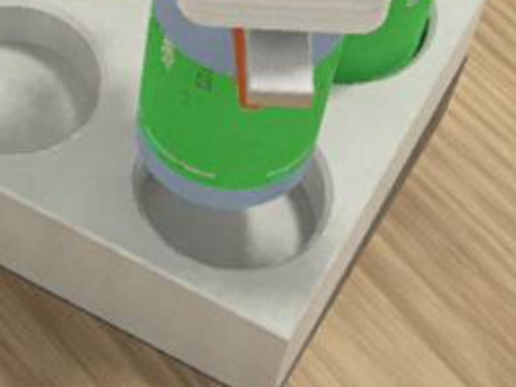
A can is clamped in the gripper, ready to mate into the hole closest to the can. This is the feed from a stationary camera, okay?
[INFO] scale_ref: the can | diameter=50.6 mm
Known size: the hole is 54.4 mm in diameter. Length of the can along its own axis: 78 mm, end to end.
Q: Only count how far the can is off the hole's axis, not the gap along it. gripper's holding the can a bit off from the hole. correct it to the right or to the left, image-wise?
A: to the right
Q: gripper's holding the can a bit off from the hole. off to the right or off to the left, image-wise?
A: to the left
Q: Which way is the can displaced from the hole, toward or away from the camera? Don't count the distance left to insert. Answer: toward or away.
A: away
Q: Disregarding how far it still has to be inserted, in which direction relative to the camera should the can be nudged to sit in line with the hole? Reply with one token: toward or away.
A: toward
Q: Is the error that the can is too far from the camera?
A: Yes
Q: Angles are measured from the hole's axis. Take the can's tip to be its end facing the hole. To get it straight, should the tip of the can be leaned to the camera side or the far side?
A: Lean it 3° to the far side.
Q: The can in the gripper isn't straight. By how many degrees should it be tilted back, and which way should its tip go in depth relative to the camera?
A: 3°, tip away from the camera
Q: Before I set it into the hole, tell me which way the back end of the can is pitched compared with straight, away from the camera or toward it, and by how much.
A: Away from the camera by 3°
